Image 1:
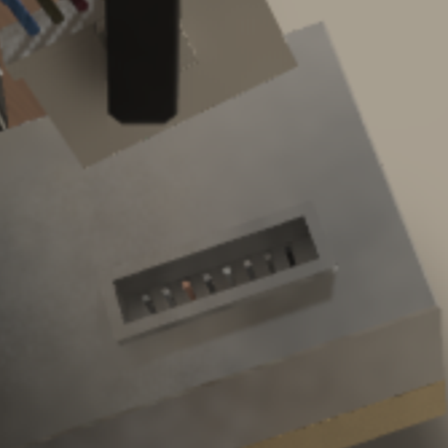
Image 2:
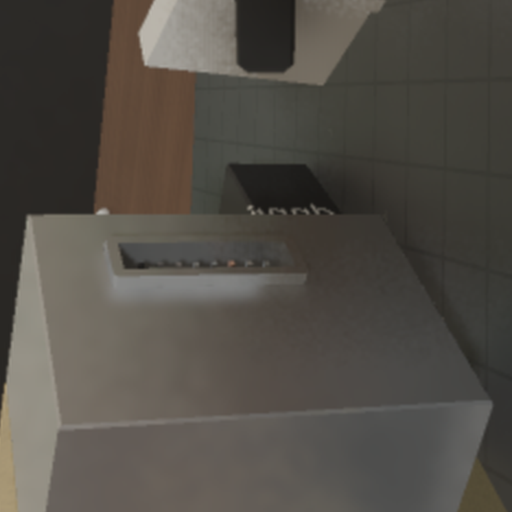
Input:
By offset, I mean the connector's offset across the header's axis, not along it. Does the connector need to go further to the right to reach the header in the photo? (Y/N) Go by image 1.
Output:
N
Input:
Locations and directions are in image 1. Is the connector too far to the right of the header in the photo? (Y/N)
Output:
Y
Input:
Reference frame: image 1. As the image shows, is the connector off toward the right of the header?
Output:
Yes
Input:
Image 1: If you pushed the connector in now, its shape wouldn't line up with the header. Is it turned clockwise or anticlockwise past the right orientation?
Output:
It's turned anticlockwise past it.
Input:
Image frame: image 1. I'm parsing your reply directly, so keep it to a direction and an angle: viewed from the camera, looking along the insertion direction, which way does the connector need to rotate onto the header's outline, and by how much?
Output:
clockwise 3°
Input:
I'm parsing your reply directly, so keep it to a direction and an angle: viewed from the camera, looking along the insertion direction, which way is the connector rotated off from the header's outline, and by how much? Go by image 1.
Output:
counterclockwise 3°
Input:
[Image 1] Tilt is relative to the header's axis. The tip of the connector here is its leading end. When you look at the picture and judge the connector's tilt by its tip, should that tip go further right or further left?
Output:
The tip should go further left.
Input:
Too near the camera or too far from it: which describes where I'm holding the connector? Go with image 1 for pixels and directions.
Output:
Too far from it.
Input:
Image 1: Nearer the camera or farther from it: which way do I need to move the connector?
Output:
Nearer the camera.
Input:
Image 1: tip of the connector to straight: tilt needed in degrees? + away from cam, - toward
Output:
+21°
